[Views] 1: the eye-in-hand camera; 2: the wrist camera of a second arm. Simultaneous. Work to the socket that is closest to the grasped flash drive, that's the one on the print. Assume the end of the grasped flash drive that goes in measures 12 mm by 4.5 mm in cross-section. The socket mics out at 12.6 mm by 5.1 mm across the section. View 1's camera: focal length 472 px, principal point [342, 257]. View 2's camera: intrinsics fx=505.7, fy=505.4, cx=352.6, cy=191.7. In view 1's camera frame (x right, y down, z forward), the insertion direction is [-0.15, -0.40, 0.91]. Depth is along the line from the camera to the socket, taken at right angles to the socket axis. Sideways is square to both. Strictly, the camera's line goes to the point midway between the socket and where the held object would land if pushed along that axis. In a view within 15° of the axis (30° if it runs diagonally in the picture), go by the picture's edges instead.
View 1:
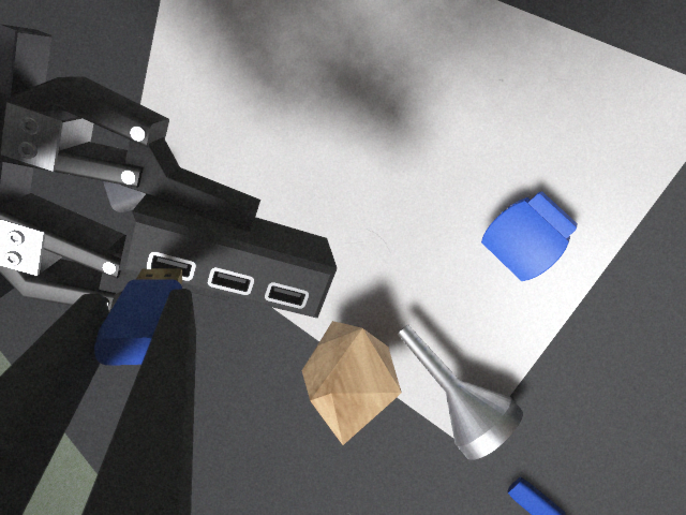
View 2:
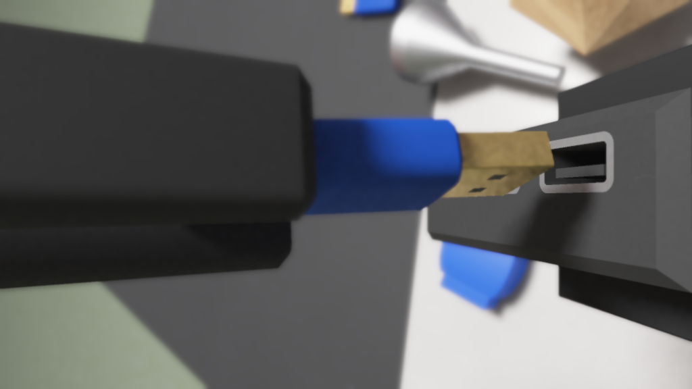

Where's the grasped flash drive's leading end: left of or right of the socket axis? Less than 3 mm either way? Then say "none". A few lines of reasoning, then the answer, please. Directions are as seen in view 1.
Tip at [162, 274], socket at [171, 266]
Gap along the axis ≈ 8.0 mm
Pushed straight in, it lands at [167, 264]
Its miss has a component of 4.6 px left
Scale that way ≈ 3.19 px/mm
Offset = 4.6 / 3.19 = 1.4 mm
So: none
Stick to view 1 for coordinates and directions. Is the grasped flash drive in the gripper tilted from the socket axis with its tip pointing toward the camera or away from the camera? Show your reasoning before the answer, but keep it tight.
If it were straight, the grasped flash drive would be seen about 28° from end-on
It's seen about 25° from end-on
Its back end leans 28 - 25 = 3° toward the camera, so its tip points away from the camera
So: away
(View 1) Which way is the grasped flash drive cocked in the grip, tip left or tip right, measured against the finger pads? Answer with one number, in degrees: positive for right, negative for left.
-1
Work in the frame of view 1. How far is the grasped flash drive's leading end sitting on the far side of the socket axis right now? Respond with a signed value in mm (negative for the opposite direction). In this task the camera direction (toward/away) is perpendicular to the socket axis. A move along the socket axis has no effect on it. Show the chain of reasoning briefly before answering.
View 1: tip at [162, 274], socket at [171, 266]
View 2: tip at [524, 165], socket at [572, 164]
Let g be the gap along the axis, d the offset away from view 1's camera, and s the offset to the right in view 1
s ≈ -1.4 mm
In view 1 it looks 3.4 mm out along the axis: 0.44 g + 0.9 d + 0.01 s = 3.4
In view 2 it looks 5.6 mm out along the axis: 0.8 g - 0.03 d + 0.6 s = 5.6
Solving: g = 8.0 mm, d = -0.1 mm
So: -0.1
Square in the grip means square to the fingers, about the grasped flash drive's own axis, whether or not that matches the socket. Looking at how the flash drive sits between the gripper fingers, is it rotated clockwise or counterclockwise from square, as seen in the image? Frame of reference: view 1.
Clockwise
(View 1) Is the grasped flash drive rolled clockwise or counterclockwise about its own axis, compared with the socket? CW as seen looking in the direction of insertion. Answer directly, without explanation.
counterclockwise
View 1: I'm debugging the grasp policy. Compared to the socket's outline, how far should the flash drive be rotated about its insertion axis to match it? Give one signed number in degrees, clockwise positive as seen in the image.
16°
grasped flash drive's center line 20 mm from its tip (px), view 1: [149, 303]
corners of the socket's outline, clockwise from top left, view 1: [153, 254], [192, 264], [188, 277], [150, 268]
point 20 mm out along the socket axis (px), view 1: [159, 294]
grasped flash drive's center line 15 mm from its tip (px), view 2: [412, 168]
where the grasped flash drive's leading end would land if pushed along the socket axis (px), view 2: [579, 166]
